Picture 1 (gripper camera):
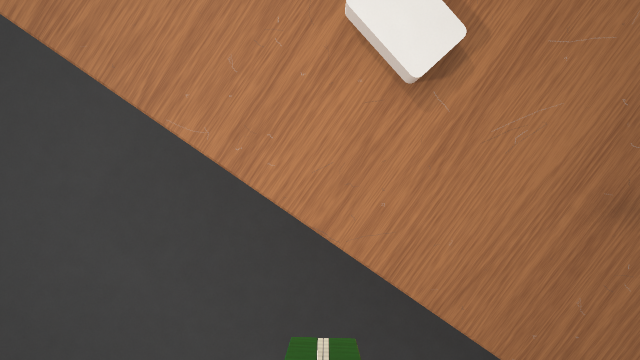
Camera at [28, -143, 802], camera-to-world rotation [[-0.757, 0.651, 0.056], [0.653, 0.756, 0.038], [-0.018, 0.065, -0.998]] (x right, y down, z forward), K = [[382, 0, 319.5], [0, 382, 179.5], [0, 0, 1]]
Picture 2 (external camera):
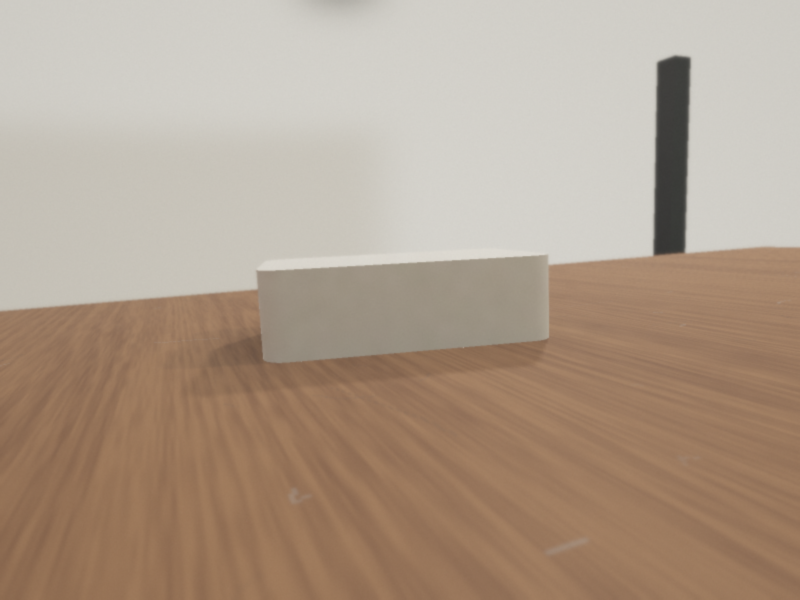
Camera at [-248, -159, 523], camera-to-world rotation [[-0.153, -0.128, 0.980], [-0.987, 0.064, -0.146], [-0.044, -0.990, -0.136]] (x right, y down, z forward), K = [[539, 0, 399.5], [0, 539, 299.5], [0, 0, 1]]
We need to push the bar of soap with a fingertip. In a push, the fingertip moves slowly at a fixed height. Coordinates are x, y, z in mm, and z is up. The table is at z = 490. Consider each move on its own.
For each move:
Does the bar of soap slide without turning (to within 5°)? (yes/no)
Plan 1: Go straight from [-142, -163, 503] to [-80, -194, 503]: no
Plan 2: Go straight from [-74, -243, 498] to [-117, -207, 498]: no
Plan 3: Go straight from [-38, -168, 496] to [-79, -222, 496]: no
